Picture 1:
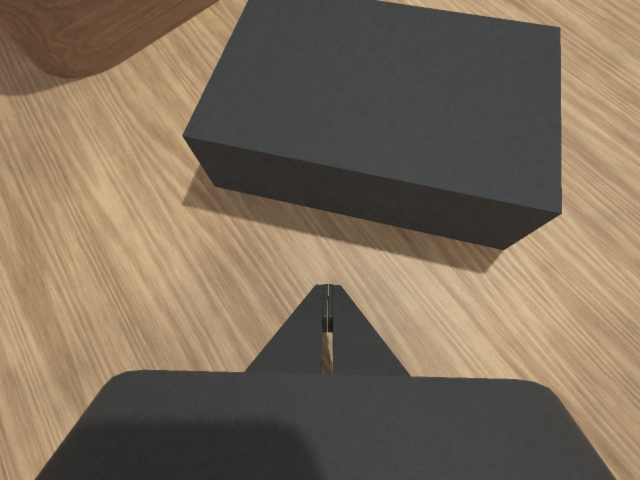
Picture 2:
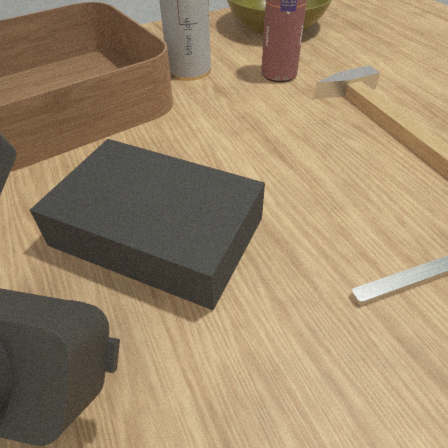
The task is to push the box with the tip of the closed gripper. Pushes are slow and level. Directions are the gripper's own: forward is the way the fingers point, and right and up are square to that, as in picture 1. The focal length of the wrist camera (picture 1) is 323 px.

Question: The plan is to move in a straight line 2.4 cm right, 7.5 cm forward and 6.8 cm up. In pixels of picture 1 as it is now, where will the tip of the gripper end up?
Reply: [373, 114]

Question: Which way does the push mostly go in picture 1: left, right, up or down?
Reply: up

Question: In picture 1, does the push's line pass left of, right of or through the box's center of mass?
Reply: Through it

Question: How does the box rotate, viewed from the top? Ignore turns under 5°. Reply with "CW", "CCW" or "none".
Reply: none
